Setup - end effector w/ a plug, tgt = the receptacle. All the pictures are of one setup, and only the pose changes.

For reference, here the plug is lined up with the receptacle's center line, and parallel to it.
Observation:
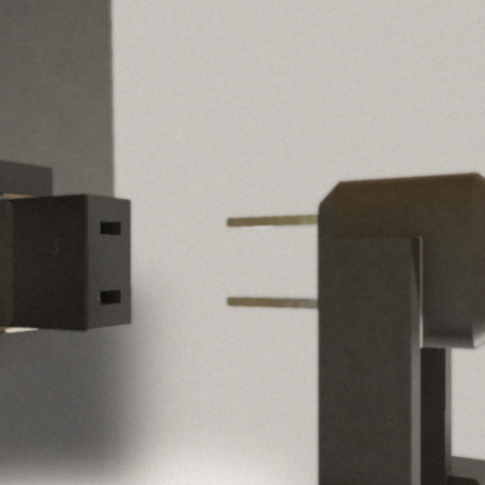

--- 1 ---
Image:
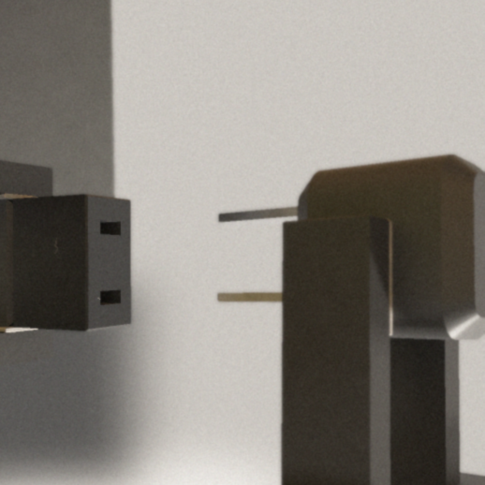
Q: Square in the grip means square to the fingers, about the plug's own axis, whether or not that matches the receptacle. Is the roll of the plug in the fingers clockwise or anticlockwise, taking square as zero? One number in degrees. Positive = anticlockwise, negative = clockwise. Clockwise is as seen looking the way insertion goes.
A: 0

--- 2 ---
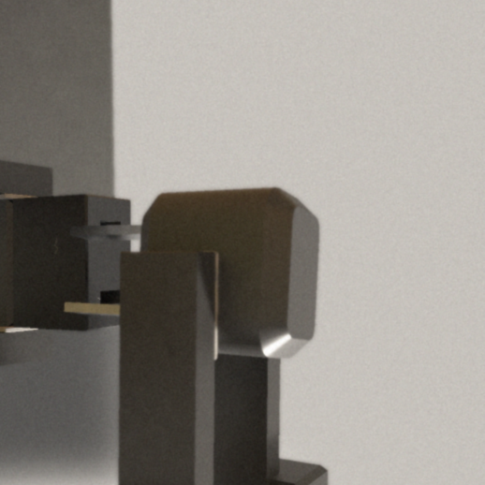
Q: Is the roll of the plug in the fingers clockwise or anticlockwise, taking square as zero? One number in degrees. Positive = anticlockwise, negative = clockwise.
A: -7

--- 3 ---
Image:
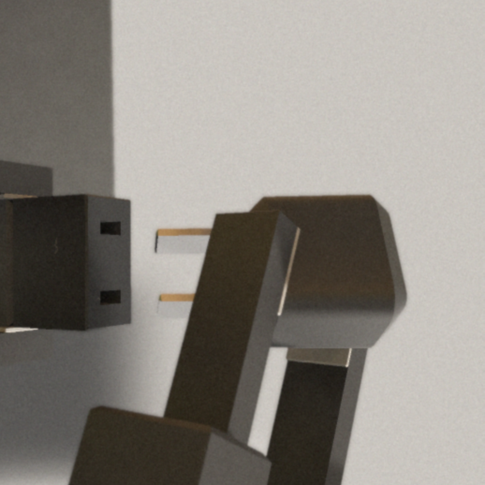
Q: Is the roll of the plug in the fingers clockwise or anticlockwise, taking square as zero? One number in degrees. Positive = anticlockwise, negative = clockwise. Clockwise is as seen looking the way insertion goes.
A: 1

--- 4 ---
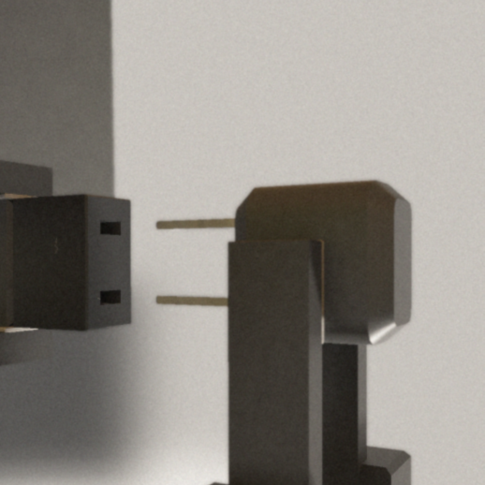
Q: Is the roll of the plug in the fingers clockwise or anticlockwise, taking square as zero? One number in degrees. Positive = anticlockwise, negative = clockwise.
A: 0

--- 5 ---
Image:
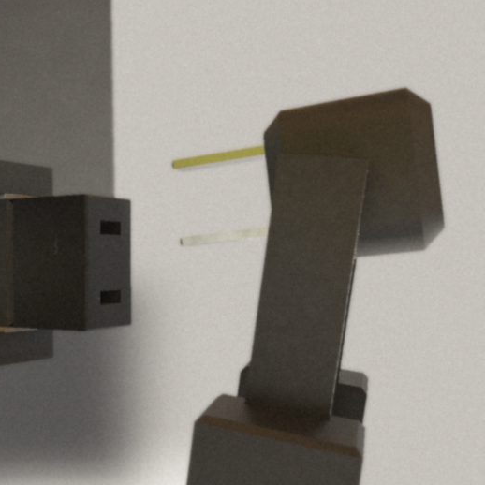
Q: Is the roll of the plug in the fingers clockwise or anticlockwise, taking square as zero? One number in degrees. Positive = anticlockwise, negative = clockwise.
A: -2

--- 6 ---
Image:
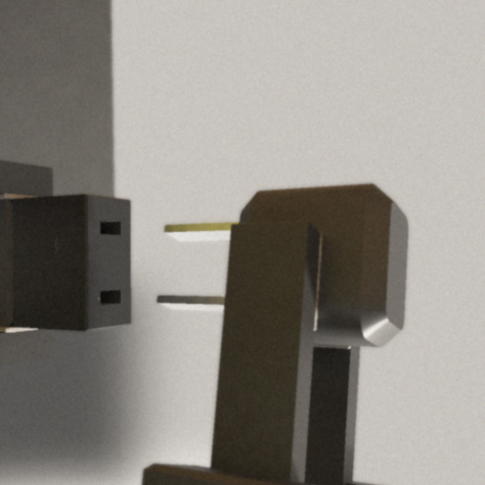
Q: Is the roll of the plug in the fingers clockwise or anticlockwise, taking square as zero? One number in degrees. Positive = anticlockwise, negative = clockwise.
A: 0

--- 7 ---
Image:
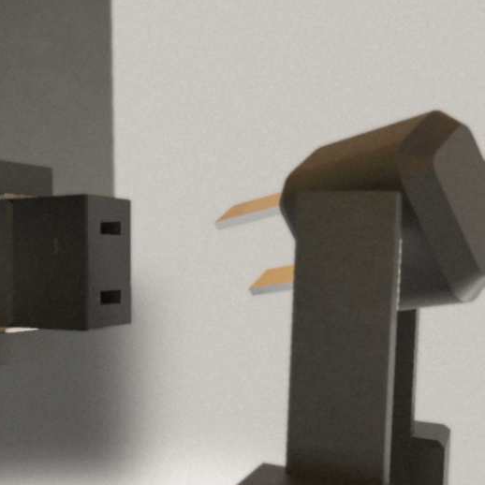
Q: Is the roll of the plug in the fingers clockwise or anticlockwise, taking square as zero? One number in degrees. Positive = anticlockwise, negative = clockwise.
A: 26
